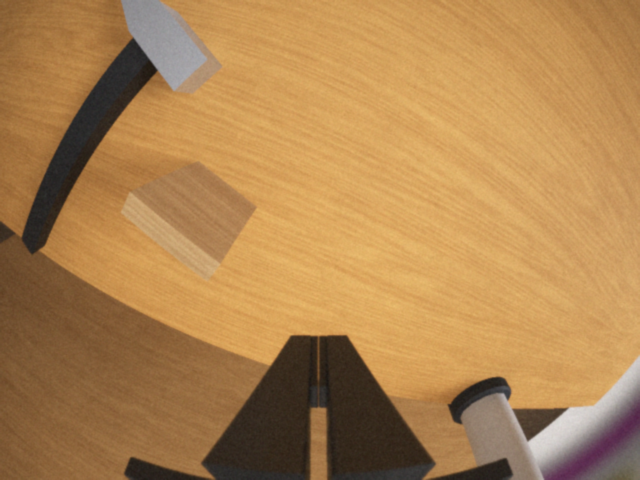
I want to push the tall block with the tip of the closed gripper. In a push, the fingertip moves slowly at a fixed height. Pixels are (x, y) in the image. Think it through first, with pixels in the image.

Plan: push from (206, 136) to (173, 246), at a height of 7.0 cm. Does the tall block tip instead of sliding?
Center of mass: (200, 208)
The push is 7.0 cm up, and the edge of the base is 0.7 cm past the center of mass.
Tipping takes table friction over about 0.1, and most tables have more.
Answer: Yes
